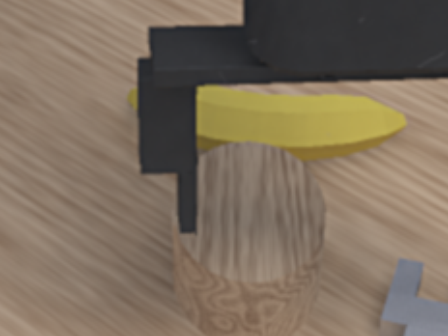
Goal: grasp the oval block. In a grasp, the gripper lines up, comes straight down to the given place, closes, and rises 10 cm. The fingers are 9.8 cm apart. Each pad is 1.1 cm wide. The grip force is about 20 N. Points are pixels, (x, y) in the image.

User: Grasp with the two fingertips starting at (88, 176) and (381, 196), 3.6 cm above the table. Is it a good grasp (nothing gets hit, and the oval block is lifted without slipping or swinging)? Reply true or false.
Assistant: false
